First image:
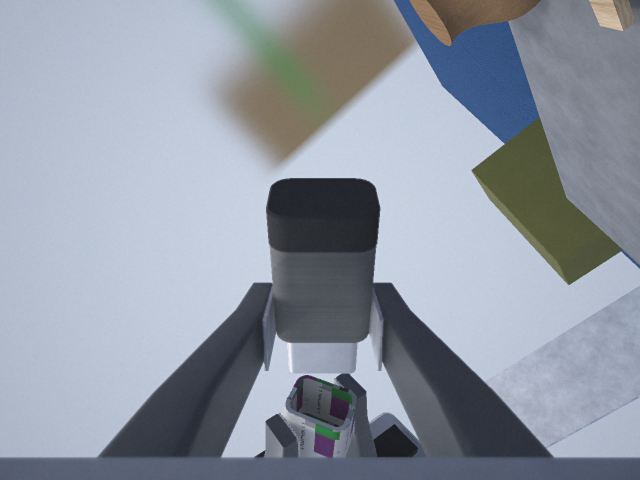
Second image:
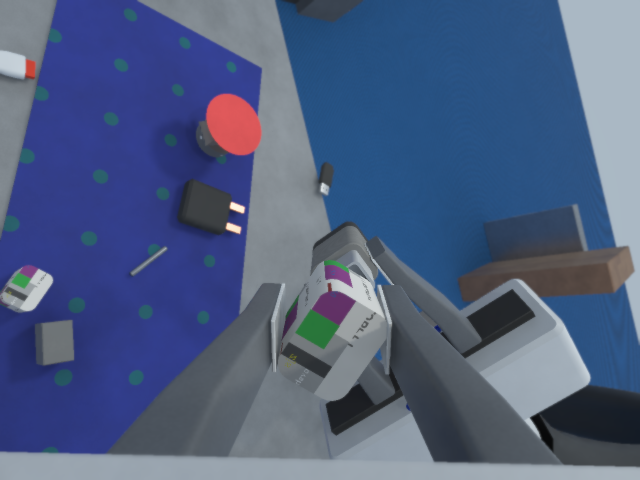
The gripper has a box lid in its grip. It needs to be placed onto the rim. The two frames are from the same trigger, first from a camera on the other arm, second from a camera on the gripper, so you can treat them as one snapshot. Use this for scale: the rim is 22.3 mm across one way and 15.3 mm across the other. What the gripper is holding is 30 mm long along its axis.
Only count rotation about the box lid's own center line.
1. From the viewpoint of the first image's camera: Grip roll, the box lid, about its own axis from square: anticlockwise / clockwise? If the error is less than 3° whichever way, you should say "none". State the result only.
Anticlockwise

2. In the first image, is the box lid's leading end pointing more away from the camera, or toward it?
Toward
